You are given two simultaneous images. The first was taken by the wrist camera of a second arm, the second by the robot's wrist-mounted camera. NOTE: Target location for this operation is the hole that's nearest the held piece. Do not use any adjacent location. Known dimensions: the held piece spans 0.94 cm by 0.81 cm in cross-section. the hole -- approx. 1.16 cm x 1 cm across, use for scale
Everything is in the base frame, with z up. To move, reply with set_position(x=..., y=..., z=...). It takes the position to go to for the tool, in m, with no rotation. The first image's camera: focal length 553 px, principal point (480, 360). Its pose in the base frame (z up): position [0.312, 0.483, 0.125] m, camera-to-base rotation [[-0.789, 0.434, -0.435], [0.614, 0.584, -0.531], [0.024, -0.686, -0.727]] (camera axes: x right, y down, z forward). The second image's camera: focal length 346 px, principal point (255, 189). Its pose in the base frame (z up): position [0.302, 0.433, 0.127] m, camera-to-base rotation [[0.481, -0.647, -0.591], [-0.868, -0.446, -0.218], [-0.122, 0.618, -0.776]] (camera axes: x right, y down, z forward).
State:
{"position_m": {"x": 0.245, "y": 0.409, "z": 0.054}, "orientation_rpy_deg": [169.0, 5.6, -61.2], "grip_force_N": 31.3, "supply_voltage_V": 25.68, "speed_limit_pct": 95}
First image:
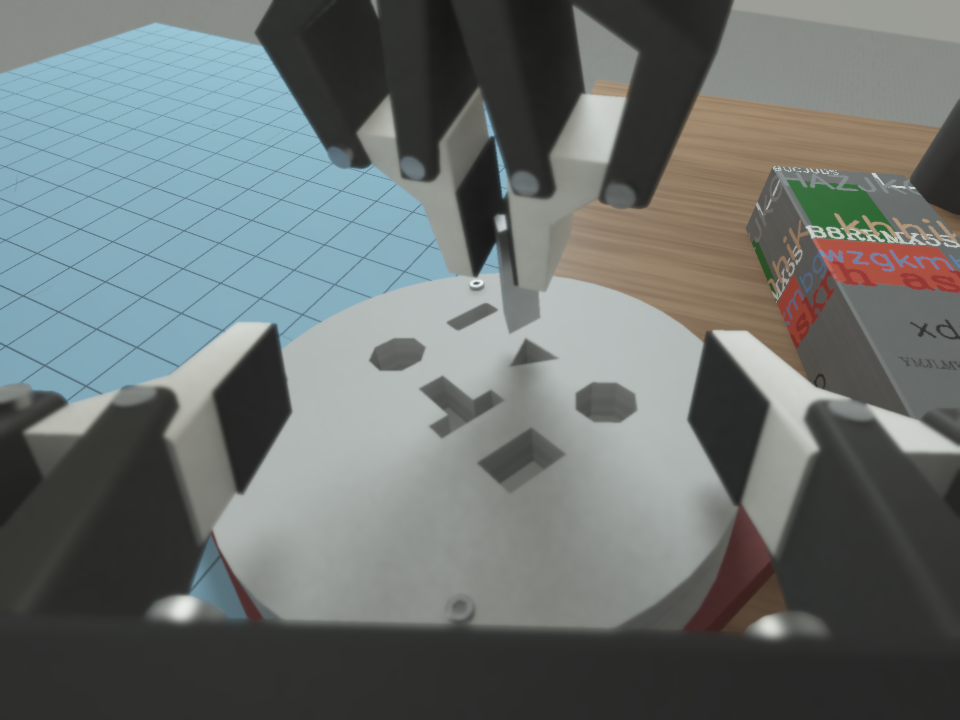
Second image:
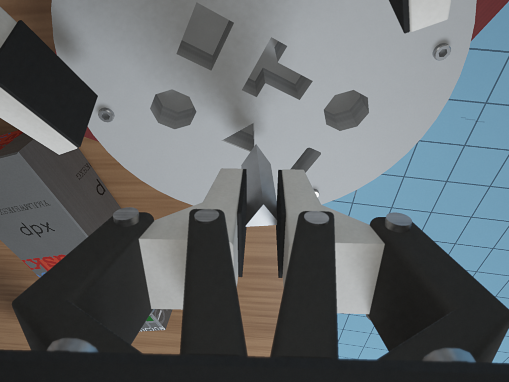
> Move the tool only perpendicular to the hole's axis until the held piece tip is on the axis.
set_position(x=0.245, y=0.413, z=0.055)
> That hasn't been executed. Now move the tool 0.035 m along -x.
set_position(x=0.210, y=0.409, z=0.054)
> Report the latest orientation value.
[169.0, 5.6, -61.2]
